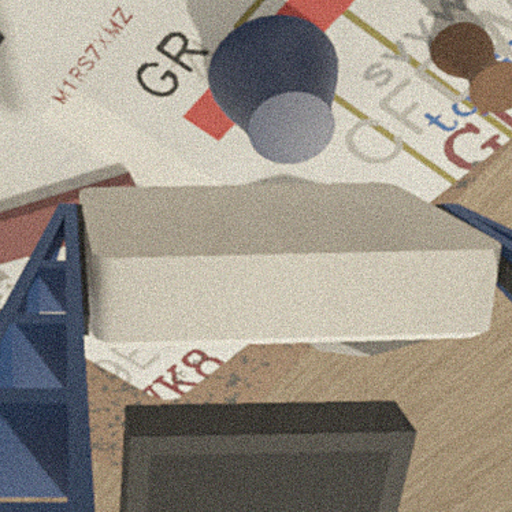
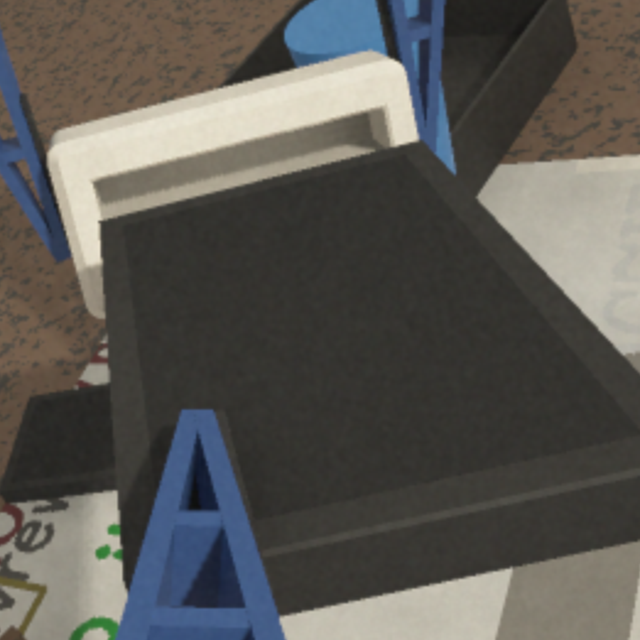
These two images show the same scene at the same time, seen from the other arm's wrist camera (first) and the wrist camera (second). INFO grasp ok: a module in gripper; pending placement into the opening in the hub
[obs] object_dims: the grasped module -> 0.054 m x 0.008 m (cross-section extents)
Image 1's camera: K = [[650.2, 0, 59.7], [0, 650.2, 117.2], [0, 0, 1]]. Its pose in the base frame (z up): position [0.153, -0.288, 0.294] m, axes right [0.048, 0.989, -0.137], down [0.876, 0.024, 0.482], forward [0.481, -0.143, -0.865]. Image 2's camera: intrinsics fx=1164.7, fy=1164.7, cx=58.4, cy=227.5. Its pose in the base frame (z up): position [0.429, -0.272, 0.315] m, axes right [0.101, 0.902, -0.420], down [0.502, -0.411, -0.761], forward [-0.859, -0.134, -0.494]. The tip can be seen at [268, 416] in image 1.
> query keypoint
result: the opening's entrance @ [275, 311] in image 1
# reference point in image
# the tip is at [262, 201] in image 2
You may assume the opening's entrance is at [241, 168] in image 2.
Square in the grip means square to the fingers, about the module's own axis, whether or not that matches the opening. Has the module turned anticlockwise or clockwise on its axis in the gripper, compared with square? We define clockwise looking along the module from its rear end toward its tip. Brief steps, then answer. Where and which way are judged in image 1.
Across its tip, its midline runs from [130, 418] to [403, 413]
Square in the fingers, that would run from [142, 450] to [379, 386]
So it's rolled about 16° anticlockwise
So: anticlockwise

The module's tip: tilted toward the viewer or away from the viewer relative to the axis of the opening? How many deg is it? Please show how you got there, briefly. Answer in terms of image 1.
Tip at [268, 416]
20 mm back along its center line: [256, 495]
If it were straight, that would be at [262, 505]
The difference has a component of 8.2 px away from the viewer
At about 3.7 px/mm, that's 8.2 / 3.7 = 2.2 mm
Its rear end leans asin(2.2 / 20) = 6° that way, so its tip points toward the viewer
So: toward, 6 deg

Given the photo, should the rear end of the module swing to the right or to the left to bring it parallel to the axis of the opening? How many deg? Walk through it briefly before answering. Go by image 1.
Tip at [268, 416]
20 mm back along its center line: [256, 495]
If it were straight, that would be at [262, 505]
The difference has a component of 6.2 px to the left
At about 5.37 px/mm, that's 6.2 / 5.37 = 1.2 mm
Its rear end leans asin(1.2 / 20) = 3° that way, so its tip points to the right
So: right, 3 deg

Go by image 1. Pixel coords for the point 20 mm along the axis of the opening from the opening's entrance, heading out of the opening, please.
[268, 408]

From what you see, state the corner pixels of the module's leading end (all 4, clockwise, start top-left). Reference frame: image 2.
[101, 221], [418, 142], [425, 181], [112, 259]

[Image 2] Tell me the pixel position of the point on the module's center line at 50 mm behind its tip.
[324, 341]

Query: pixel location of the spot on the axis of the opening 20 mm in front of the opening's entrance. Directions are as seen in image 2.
[256, 193]

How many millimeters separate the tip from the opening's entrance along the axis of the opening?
22.4 mm

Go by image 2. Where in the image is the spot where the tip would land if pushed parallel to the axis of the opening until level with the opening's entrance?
[245, 173]

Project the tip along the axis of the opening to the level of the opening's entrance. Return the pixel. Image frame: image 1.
[275, 308]

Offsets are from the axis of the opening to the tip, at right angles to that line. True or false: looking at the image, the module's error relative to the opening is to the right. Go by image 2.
True
